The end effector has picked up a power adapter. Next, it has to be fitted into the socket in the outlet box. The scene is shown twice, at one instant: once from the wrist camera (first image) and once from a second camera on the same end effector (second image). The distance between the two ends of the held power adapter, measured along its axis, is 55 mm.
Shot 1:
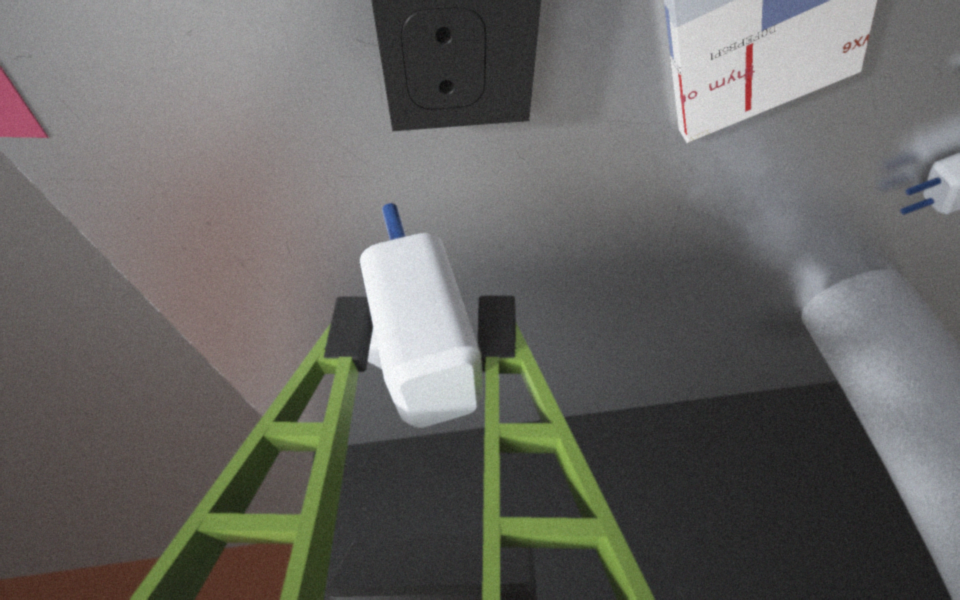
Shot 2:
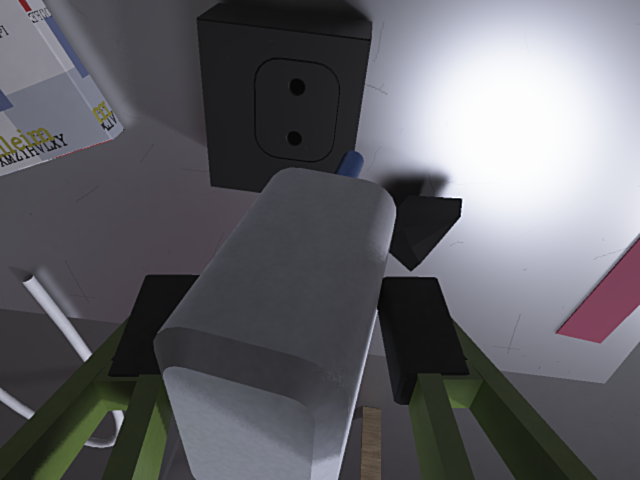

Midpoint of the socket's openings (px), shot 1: [445, 62]
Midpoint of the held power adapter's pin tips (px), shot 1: [395, 231]
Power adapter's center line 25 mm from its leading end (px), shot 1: [413, 296]
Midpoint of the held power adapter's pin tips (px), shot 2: [349, 200]
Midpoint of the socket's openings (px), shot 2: [295, 113]
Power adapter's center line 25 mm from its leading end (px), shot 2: [316, 277]
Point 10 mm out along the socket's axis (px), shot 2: [290, 125]
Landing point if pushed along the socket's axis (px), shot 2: [360, 86]
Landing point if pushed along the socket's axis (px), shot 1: [390, 98]
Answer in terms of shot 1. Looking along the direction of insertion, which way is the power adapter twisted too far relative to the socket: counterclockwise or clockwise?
counterclockwise
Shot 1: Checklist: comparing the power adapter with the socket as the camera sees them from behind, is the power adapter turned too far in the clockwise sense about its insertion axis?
No
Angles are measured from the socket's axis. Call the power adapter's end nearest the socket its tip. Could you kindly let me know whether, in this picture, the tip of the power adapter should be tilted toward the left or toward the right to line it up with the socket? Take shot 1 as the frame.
The tip should be tilted toward the right.
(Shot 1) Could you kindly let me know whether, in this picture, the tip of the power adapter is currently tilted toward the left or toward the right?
The tip is tilted toward the left.
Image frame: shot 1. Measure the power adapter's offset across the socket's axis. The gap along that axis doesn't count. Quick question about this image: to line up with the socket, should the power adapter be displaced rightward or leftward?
It should be displaced rightward.
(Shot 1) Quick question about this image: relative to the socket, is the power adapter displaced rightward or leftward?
It's displaced leftward.
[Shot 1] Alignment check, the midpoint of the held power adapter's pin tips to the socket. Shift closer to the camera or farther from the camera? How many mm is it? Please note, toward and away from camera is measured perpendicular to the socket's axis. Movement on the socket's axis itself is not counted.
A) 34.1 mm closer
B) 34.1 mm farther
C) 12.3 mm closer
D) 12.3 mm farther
C
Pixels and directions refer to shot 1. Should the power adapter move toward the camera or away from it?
toward
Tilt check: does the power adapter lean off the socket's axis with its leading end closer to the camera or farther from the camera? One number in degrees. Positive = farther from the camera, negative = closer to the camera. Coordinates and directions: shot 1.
-0.1
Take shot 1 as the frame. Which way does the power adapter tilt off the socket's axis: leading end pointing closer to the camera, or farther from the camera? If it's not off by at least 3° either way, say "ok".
ok
